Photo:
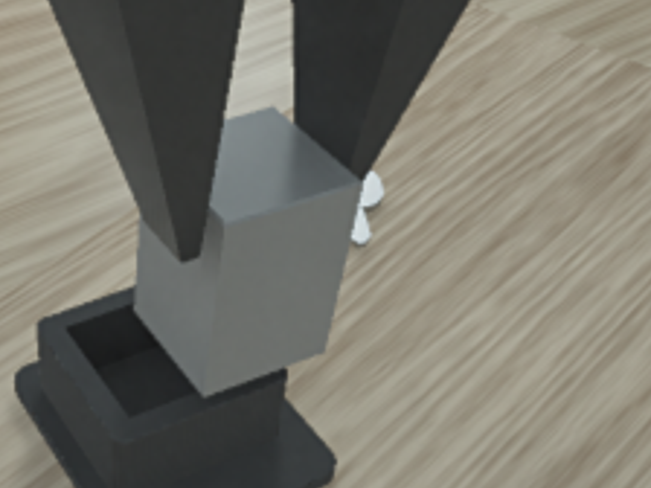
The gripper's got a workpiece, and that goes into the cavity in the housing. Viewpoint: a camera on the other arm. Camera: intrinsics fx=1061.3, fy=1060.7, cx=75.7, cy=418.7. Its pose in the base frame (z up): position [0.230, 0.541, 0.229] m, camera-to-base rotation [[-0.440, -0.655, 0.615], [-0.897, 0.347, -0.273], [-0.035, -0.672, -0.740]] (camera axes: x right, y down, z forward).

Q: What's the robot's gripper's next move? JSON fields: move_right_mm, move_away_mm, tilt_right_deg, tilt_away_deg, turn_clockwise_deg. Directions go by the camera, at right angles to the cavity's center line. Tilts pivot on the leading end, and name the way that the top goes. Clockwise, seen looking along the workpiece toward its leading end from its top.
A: {"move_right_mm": -17.9, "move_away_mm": 0.8, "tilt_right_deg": -2, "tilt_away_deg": -1, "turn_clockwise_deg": 0}
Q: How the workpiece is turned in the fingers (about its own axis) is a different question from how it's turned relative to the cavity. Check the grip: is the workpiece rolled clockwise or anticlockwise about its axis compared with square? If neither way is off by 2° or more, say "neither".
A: neither
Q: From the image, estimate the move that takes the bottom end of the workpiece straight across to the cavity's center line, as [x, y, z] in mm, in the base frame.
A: [10.3, 14.6, 0.0]
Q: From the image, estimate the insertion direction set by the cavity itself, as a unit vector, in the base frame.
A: [0.00, 0.00, -1.00]
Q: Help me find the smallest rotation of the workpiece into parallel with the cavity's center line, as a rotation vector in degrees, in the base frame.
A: [-2, 0, 0]
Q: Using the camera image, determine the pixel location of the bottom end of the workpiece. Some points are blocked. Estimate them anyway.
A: [227, 332]
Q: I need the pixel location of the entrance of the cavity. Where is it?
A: [158, 347]
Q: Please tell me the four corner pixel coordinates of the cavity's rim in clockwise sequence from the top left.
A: [64, 327], [184, 284], [257, 367], [129, 418]
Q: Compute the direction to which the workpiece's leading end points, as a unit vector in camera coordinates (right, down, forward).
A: [0.00, 0.68, 0.73]
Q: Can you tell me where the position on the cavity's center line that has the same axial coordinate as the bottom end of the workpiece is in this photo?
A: [159, 327]
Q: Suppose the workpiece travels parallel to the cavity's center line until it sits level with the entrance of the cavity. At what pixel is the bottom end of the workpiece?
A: [225, 353]
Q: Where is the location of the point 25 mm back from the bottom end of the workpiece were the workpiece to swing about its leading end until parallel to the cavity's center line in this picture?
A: [234, 258]
